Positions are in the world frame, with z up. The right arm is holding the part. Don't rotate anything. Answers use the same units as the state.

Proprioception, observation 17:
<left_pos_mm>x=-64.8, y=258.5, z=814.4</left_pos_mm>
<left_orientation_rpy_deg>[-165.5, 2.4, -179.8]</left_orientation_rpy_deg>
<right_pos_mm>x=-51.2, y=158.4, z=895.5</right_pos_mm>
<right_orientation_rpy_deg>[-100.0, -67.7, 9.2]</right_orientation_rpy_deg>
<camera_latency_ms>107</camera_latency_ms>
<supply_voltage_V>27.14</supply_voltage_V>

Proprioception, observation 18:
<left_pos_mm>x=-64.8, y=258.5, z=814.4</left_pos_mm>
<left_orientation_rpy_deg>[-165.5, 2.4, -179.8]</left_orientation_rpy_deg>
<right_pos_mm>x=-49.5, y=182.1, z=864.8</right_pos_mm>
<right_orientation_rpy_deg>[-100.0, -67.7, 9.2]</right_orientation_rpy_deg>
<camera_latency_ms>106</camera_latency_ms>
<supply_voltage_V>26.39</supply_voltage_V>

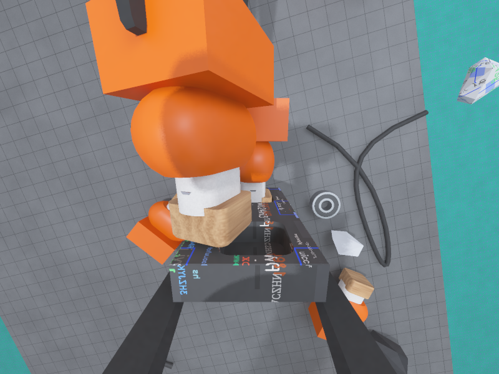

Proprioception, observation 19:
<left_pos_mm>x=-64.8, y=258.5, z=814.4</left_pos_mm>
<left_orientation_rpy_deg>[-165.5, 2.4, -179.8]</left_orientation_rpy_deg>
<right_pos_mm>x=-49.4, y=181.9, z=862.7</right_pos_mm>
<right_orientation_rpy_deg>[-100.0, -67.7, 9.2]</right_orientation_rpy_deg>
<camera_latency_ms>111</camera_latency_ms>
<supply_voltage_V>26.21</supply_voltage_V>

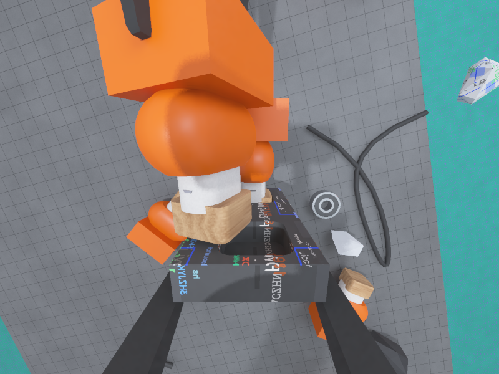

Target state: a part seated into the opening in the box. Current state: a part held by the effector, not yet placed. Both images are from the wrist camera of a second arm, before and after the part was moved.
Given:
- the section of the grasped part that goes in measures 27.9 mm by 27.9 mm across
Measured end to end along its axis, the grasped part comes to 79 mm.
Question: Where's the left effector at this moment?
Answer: x=-64.8, y=258.5, z=814.4
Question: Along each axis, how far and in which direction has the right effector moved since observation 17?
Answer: x=1.8, y=23.5, z=-32.8
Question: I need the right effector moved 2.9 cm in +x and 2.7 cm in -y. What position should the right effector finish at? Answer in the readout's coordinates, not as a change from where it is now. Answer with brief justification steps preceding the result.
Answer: Now at x=-49.4, y=181.9, z=862.7
Move by x=29.0, y=-27.0, z=0.0
x: -49.4 + 29.0 = -20.4
y: 181.9 - 27.0 = 154.9
z: 862.7 + 0.0 = 862.7
Final answer: x=-20.4, y=154.9, z=862.7
